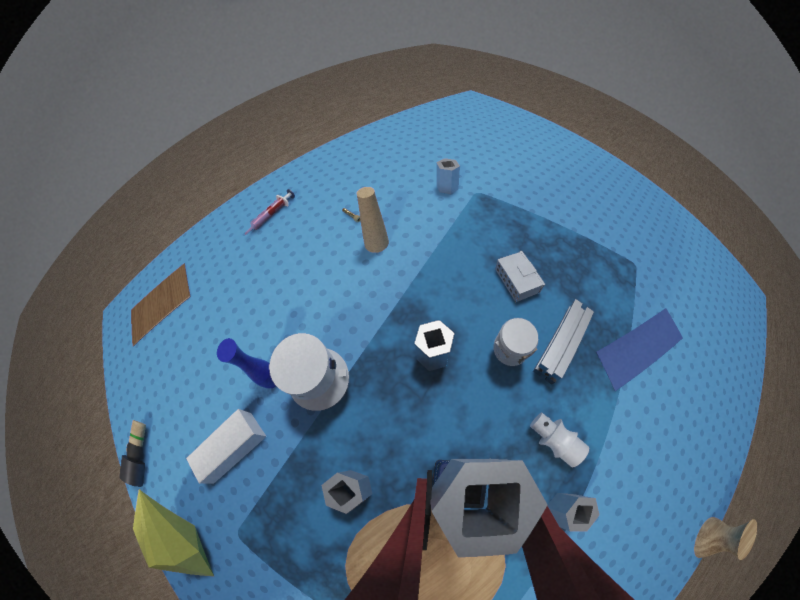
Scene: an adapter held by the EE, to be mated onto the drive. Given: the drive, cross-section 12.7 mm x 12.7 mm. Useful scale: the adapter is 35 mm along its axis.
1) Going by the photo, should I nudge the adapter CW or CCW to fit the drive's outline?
Nudge it 4° CW.
